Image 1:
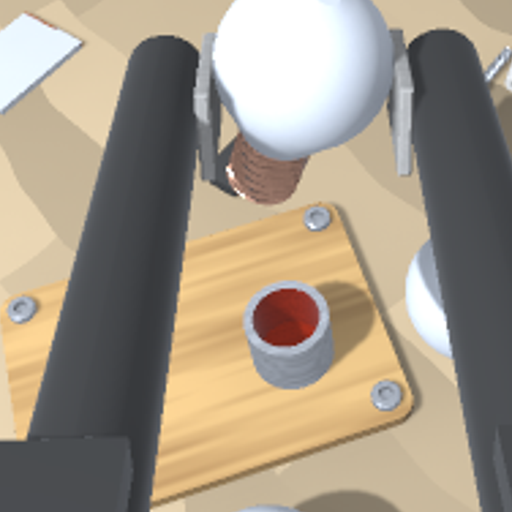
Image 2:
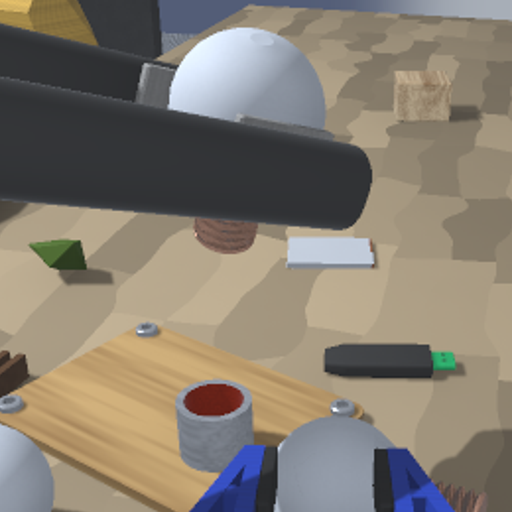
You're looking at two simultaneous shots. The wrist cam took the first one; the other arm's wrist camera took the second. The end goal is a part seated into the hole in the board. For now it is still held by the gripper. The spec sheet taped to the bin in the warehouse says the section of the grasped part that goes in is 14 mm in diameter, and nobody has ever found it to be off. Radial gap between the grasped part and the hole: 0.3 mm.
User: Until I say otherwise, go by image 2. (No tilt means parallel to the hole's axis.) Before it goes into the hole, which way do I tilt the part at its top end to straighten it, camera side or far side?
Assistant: Far side

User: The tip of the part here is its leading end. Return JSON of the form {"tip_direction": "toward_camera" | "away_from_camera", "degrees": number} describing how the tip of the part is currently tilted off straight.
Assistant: {"tip_direction": "away_from_camera", "degrees": 17}

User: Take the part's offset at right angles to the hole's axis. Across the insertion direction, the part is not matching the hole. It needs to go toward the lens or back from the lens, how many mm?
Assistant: Toward the lens, 2.7 mm.

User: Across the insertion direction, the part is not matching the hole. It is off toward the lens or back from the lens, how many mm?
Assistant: Back from the lens, 2.7 mm.

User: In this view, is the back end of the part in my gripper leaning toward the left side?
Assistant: No

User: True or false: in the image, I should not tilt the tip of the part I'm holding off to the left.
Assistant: True

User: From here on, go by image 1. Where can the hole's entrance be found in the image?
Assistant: (286, 317)

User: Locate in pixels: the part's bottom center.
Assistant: (261, 177)

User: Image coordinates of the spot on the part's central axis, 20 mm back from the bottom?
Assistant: (287, 108)

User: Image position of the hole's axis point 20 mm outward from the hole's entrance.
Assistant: (274, 265)

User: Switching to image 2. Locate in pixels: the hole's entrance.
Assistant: (213, 399)

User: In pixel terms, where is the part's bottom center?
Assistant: (223, 235)

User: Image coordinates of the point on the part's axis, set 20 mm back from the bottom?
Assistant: (238, 160)

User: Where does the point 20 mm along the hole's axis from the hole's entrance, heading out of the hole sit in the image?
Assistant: (208, 327)

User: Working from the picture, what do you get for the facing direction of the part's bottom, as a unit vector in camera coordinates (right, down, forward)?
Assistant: [-0.25, 0.67, 0.69]

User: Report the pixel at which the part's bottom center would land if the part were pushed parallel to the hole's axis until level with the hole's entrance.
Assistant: (232, 392)

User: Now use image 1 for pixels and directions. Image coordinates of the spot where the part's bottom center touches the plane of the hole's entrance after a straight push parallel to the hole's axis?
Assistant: (286, 295)
